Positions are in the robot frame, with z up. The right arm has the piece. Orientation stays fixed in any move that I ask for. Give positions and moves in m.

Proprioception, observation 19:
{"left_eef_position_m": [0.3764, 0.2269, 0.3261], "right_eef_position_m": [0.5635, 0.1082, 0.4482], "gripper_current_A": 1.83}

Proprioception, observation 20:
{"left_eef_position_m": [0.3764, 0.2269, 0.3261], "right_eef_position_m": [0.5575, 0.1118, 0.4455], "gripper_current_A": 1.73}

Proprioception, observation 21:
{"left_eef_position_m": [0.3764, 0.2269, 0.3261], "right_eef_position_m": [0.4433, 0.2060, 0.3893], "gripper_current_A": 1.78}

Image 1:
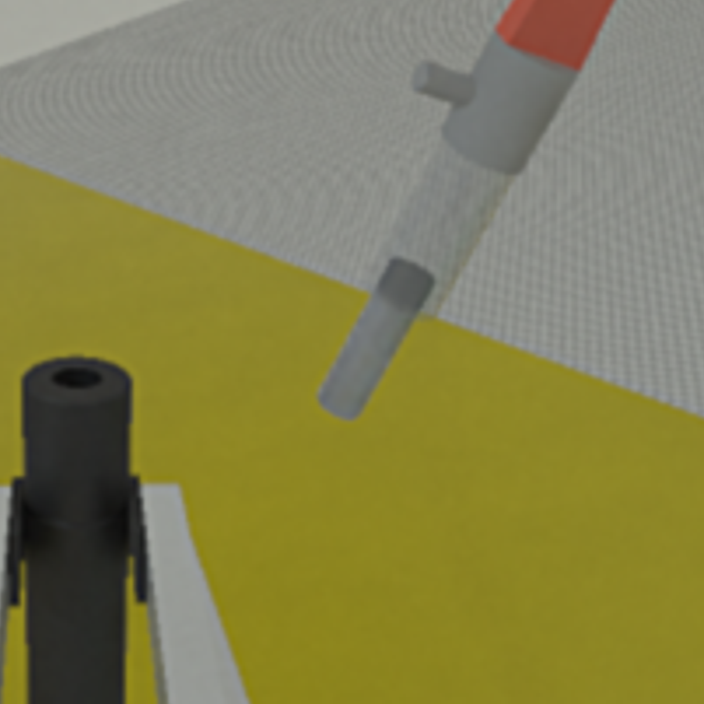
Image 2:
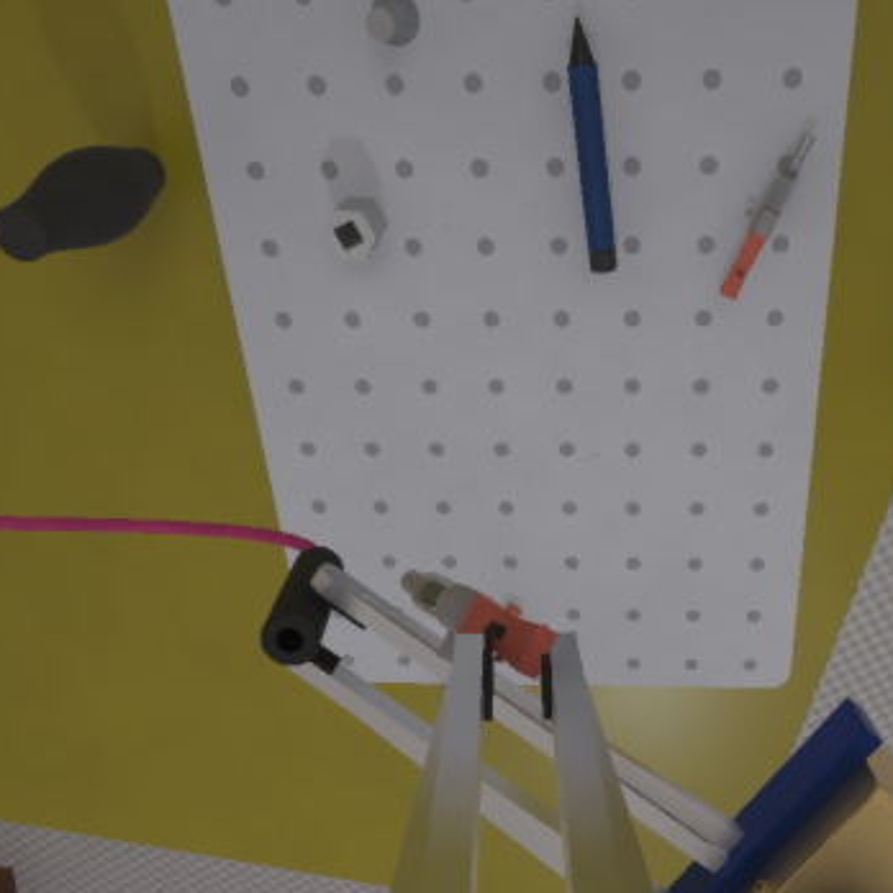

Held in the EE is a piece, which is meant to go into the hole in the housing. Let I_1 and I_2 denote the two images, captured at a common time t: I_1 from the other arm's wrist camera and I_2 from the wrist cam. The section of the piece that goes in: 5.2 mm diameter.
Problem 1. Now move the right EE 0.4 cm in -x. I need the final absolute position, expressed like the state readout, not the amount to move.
[0.4393, 0.2060, 0.3893]
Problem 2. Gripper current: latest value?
1.78 A
